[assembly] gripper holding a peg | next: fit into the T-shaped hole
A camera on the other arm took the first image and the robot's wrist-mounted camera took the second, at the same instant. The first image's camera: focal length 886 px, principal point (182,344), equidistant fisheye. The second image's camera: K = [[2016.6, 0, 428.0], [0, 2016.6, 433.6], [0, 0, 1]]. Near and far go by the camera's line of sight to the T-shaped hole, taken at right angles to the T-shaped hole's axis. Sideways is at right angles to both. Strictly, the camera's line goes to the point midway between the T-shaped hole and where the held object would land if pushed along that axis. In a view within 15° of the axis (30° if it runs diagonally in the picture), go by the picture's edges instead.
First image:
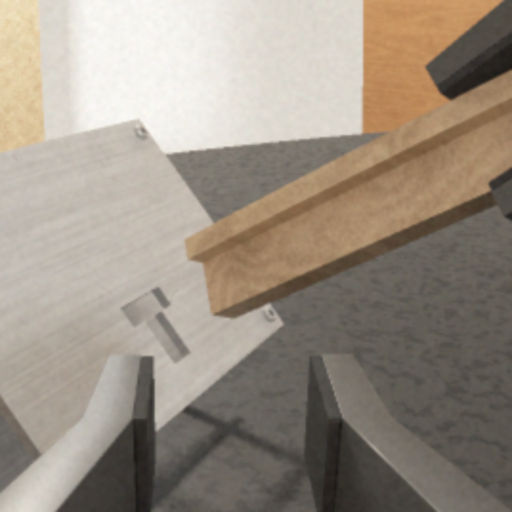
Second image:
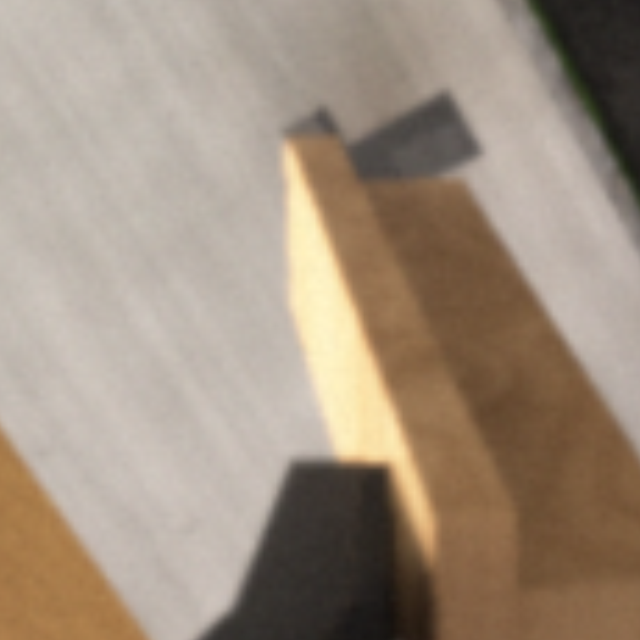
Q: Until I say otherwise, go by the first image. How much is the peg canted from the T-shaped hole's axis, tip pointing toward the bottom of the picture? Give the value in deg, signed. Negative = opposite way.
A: -8

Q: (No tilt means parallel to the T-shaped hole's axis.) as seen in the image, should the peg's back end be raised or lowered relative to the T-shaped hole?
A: it should be raised.
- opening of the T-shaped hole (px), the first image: (161,327)
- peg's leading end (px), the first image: (216,281)
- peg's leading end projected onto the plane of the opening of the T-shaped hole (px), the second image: (382,167)
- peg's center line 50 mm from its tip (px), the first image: (375,206)
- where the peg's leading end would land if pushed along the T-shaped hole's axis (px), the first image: (158,322)
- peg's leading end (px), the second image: (376,218)

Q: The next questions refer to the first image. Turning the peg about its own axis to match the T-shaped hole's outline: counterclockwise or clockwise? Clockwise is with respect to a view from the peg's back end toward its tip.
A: counterclockwise

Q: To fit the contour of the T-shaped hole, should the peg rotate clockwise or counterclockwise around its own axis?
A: counterclockwise
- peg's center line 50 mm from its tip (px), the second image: (453,380)
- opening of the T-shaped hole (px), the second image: (394,161)

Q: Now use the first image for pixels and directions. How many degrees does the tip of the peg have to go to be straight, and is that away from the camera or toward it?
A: 6°, toward the camera

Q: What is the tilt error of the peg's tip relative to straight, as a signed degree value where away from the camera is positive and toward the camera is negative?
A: +6°
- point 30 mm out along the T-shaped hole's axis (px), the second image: (386,230)
